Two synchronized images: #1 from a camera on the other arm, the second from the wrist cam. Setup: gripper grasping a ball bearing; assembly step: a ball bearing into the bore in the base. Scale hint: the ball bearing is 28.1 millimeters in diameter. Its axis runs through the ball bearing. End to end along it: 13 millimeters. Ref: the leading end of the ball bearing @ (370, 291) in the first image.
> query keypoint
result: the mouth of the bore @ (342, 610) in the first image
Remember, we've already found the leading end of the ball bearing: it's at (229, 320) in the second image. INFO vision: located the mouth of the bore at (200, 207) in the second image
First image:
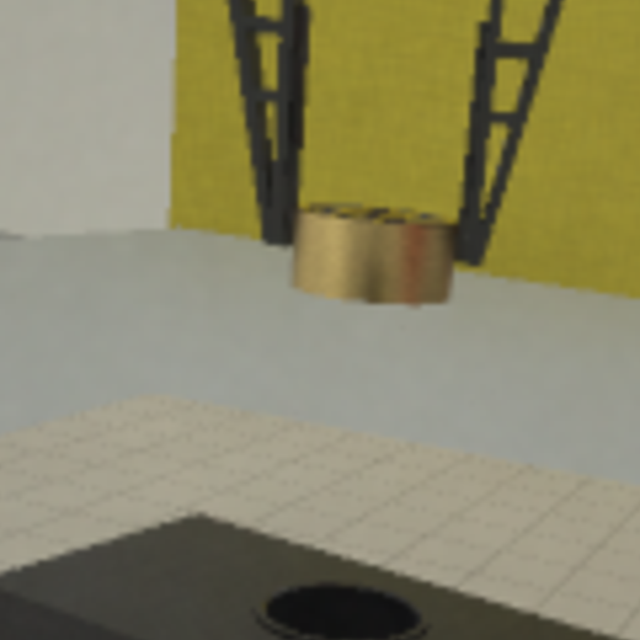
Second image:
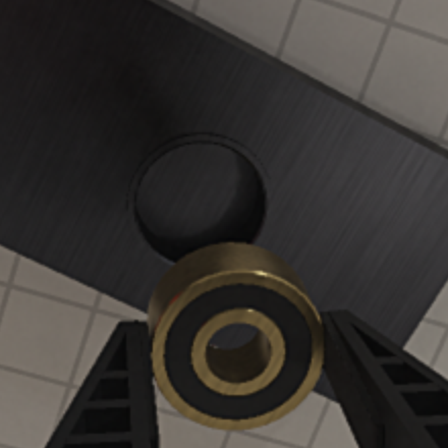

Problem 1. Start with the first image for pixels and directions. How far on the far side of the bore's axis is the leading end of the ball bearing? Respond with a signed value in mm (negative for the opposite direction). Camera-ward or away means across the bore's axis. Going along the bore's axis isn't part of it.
2.1

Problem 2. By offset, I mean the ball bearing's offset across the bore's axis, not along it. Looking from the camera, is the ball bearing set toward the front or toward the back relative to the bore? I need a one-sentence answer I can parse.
It is set toward the back.

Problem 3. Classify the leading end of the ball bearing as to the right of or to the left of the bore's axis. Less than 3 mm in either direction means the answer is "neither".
neither

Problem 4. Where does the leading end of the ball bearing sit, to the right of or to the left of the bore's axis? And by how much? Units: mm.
Right, 0.4 mm
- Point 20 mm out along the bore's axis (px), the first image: (351, 508)
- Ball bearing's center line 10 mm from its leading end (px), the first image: (375, 233)
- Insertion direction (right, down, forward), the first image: [-0.09, 0.95, 0.30]
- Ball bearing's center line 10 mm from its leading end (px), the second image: (235, 344)
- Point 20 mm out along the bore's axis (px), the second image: (209, 236)
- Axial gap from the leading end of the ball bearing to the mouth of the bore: 59.1 mm
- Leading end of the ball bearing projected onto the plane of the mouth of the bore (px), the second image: (199, 216)
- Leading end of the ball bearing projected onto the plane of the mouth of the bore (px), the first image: (345, 606)
